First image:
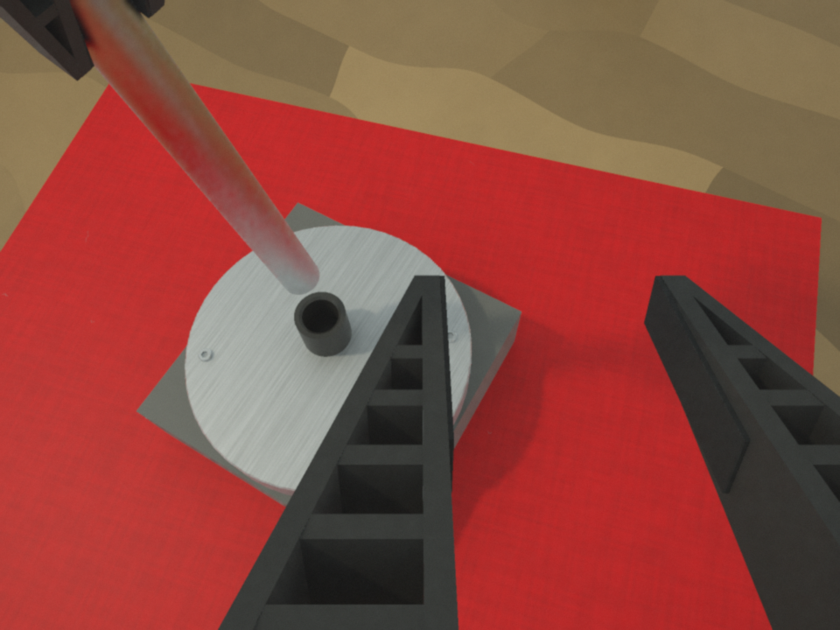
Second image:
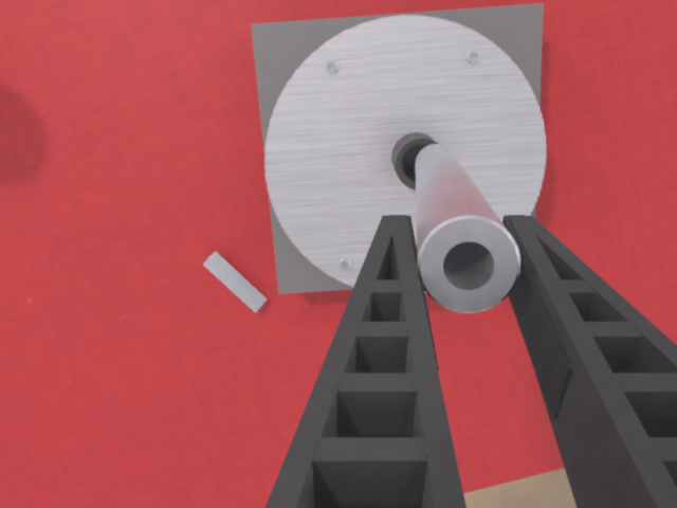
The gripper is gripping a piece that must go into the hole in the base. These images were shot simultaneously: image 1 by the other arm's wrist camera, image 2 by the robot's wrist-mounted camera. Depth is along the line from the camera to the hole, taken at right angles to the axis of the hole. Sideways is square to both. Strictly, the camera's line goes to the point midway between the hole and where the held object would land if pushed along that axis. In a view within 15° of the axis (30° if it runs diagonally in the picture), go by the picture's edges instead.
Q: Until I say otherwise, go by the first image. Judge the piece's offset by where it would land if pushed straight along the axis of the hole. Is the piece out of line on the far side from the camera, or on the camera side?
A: On the far side from the camera, 4.1 mm.
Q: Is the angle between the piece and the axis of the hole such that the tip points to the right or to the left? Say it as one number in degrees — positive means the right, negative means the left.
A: 8
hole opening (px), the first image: (319, 314)
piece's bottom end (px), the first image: (301, 277)
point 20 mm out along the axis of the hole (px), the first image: (309, 287)
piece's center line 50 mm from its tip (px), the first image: (235, 191)
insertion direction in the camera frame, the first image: [0.03, 0.43, 0.90]
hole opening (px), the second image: (421, 164)
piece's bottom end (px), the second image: (435, 164)
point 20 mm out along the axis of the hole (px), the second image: (430, 176)
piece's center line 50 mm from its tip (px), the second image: (442, 186)
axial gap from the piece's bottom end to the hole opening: 21.0 mm
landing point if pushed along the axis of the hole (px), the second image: (426, 153)
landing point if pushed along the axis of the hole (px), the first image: (312, 306)
